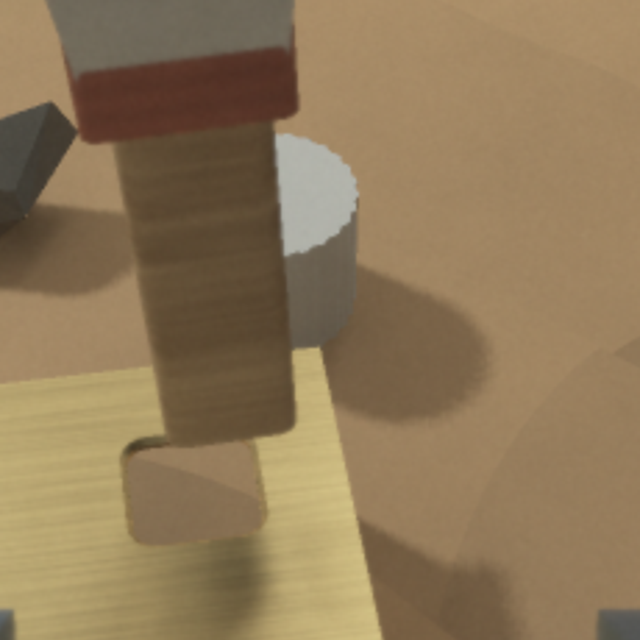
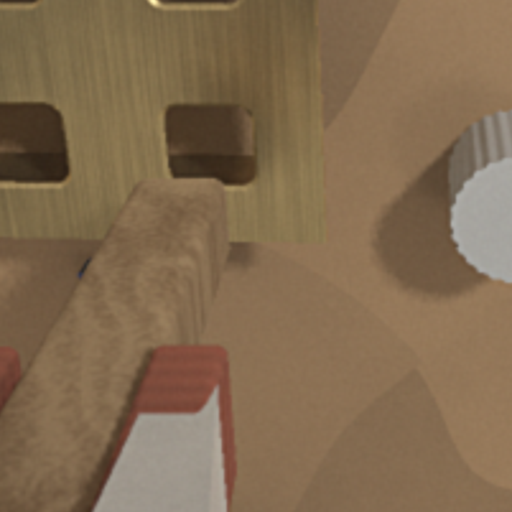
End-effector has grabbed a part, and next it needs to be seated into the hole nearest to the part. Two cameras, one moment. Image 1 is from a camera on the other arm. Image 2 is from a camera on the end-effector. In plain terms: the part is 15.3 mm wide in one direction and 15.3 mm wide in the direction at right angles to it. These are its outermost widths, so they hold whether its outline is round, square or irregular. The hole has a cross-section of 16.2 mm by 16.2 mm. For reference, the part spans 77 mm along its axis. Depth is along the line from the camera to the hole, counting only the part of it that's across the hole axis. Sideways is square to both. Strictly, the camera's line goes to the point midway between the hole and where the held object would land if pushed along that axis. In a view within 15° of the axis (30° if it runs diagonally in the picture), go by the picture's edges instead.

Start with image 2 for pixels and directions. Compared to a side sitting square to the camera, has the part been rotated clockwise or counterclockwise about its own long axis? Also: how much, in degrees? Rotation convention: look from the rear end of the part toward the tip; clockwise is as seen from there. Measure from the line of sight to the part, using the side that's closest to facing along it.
Counterclockwise, 26°

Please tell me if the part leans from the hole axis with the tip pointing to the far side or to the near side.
Far side

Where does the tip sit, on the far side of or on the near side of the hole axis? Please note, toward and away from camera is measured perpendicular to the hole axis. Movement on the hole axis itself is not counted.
Far side

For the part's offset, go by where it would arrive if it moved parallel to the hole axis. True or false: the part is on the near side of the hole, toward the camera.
False
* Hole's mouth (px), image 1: (193, 485)
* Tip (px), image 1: (225, 393)
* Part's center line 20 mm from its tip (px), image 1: (208, 262)
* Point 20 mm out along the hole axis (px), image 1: (181, 379)
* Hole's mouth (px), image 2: (208, 148)
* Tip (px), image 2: (182, 220)
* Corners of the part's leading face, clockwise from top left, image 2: (132, 179), (225, 178), (230, 260), (141, 260)
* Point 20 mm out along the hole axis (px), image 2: (180, 201)
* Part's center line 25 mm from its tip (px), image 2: (144, 304)
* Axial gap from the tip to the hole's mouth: 17.5 mm
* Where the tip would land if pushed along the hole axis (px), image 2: (206, 172)
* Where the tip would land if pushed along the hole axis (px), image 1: (232, 485)

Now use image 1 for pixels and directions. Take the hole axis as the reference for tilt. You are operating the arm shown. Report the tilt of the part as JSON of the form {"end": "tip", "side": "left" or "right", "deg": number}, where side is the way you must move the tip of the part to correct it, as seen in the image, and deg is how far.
{"end": "tip", "side": "left", "deg": 2}

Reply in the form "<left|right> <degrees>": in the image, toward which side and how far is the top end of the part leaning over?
left 2

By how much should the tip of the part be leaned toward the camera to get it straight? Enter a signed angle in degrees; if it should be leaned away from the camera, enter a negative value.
-3°

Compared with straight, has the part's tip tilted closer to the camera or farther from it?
Closer to the camera.
